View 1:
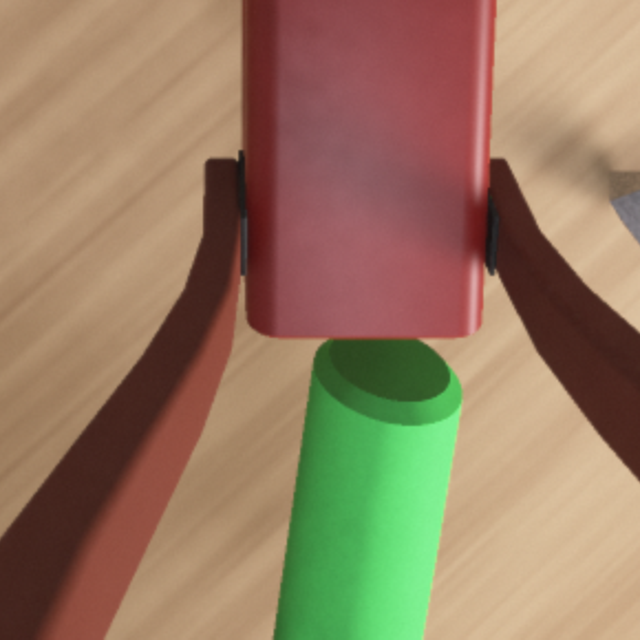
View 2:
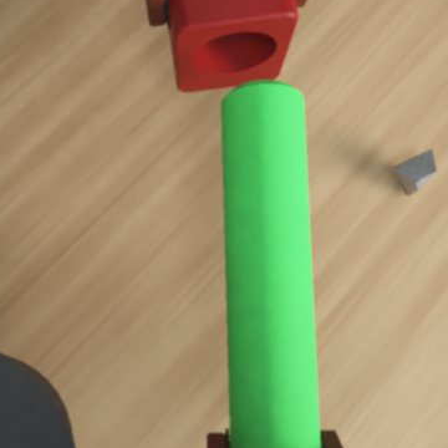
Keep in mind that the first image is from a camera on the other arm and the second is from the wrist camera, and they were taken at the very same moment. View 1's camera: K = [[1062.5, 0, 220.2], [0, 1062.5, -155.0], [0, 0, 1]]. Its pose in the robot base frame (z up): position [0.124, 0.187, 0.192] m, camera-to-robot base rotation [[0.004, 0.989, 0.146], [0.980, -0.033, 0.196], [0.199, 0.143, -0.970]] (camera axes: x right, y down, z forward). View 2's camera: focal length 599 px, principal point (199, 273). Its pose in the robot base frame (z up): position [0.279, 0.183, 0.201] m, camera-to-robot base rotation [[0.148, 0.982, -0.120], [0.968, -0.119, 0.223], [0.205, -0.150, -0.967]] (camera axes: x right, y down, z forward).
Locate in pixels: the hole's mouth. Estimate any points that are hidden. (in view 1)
(353, 268)
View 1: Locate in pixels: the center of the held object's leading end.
(389, 362)
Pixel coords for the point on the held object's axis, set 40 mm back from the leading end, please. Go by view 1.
(350, 614)
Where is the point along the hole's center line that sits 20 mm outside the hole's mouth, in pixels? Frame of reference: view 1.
(351, 395)
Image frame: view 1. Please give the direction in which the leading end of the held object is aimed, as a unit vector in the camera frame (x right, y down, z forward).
[0.12, -0.98, -0.13]
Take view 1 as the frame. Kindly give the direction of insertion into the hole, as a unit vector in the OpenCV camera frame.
[0.00, -0.99, -0.17]
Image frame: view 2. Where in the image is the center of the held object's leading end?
(261, 95)
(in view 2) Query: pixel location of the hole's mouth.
(234, 54)
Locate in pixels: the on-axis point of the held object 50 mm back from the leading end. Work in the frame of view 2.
(268, 288)
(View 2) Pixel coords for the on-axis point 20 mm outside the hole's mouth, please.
(245, 127)
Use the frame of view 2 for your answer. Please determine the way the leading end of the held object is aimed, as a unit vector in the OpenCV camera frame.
[-0.02, -0.99, 0.14]
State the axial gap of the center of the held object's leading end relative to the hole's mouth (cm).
1.30 cm
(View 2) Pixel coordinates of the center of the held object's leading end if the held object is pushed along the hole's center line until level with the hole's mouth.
(253, 47)
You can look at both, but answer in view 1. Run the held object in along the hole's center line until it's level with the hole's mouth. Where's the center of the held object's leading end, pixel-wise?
(391, 278)
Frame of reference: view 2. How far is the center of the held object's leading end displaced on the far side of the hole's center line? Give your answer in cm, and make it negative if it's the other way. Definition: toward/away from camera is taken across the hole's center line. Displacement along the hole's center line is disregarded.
-0.16
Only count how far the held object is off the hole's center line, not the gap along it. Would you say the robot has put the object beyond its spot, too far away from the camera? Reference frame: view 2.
No
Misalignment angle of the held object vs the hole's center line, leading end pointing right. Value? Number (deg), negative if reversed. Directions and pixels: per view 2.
7
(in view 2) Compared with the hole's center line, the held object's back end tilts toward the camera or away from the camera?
toward
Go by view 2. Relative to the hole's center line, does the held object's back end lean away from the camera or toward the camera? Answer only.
toward
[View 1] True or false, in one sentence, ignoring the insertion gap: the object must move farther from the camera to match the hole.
True, it must move farther from the camera.
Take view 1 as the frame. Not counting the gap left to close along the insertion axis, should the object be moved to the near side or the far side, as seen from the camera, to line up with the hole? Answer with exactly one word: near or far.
far
